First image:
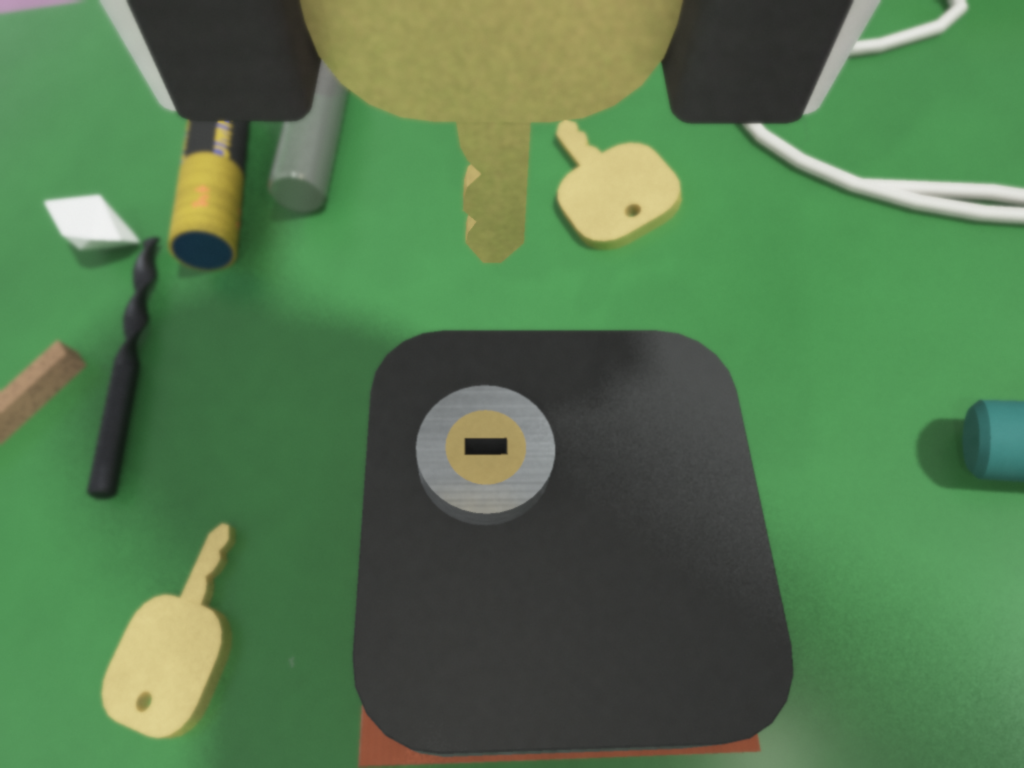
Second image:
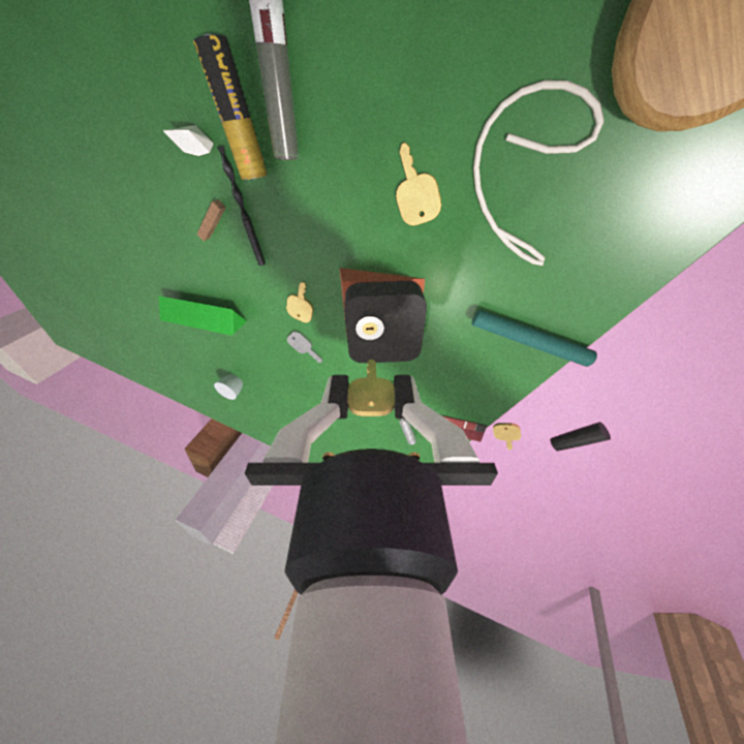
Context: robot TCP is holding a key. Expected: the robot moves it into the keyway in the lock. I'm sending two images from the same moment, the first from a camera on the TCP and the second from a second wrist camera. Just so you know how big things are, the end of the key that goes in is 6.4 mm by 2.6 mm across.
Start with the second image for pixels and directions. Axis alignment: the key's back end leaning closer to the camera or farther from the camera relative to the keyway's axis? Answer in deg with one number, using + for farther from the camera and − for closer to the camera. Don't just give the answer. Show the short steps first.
Leading end at [371, 360]
30 mm back along its center line: [371, 394]
If it were straight, that would be at [373, 395]
The difference has a component of 1.4 px closer to the camera
At about 1.13 px/mm, that's 1.4 / 1.13 = 1.2 mm
Its back end leans asin(1.2 / 30) = 2° that way, so its leading end points farther from the camera
=> -2
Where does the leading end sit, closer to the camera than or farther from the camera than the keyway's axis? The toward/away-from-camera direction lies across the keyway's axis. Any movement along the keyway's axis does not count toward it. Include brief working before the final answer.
The second image: leading end at [371, 360], keyway at [369, 328]
The first image: leading end at [492, 253], keyway at [485, 446]
Let g be the gap along the axis, d the offset away from the second image's camera, and s the offset to the right in the second image
s ≈ -0.4 mm
In the second image it looks 21.0 mm out along the axis: 0.58 g + 0.81 d = 21.0
In the first image it looks 20.2 mm out along the axis: 0.4 g - 0.91 d + 0.1 s = 20.2
Solving: g = 41.7 mm, d = -3.9 mm
=> closer
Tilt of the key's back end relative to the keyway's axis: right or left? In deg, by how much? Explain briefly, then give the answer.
Leading end at [371, 360]
30 mm back along its center line: [371, 394]
If it were straight, that would be at [373, 395]
The difference has a component of 1.8 px left
At about 1.71 px/mm, that's 1.8 / 1.71 = 1.1 mm
Its back end leans asin(1.1 / 30) = 2° that way, so its leading end points right
=> 2° left
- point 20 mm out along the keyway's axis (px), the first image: [490, 384]
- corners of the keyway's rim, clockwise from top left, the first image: [464, 438], [507, 437], [507, 454], [464, 455]
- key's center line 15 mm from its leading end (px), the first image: [492, 137]
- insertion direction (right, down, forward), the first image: [-0.05, 0.48, 0.88]
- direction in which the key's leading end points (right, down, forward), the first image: [-0.01, 0.52, 0.86]
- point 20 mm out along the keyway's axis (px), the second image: [370, 345]
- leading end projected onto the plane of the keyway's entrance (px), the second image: [369, 324]
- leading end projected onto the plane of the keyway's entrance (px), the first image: [482, 423]
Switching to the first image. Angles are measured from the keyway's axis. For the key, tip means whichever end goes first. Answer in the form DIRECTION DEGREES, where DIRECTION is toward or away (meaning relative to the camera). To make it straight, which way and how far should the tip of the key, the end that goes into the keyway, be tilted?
away 2
